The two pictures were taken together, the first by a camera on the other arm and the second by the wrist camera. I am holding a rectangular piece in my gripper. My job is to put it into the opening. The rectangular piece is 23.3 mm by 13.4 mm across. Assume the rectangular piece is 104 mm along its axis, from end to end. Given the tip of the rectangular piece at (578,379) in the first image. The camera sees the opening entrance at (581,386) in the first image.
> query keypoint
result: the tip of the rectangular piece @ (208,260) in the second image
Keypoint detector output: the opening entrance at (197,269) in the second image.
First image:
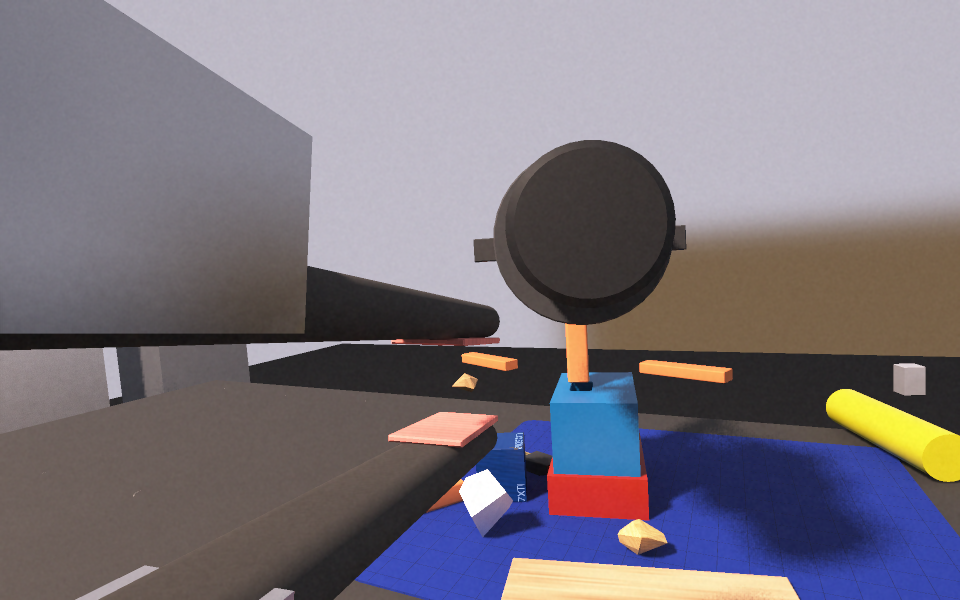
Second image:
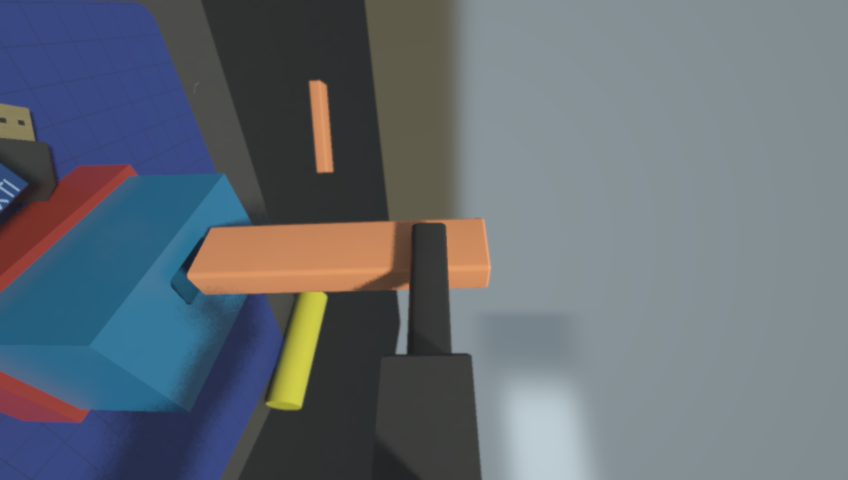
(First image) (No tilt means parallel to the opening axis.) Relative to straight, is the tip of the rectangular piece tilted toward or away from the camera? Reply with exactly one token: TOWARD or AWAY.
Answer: TOWARD

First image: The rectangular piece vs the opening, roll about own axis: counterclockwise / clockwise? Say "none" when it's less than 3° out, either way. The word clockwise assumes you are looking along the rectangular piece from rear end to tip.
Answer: Counterclockwise

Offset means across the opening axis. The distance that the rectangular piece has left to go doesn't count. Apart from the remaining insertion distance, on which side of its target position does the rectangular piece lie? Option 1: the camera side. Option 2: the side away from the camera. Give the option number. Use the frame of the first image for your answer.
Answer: 2

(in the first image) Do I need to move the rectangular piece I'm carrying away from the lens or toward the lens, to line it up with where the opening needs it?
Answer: I need to move it toward the lens.

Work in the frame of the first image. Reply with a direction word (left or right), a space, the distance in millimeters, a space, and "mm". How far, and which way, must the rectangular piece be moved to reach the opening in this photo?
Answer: right 1.9 mm

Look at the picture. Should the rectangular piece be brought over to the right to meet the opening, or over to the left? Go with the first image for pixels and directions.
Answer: right
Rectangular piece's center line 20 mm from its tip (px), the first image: (576,348)
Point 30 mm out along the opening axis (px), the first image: (579,340)
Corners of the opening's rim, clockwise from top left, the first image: (572,381), (592,381), (591,390), (569,390)
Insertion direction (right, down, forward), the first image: [0.07, 0.99, 0.08]
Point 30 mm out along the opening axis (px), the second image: (274,269)
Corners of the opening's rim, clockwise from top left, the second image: (203,235), (220,258), (190,306), (169,283)
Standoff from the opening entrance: 4.0 mm
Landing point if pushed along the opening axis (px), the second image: (198,260)
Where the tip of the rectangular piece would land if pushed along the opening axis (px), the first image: (578,385)

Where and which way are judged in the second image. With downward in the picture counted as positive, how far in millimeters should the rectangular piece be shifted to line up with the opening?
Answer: +3.5 mm
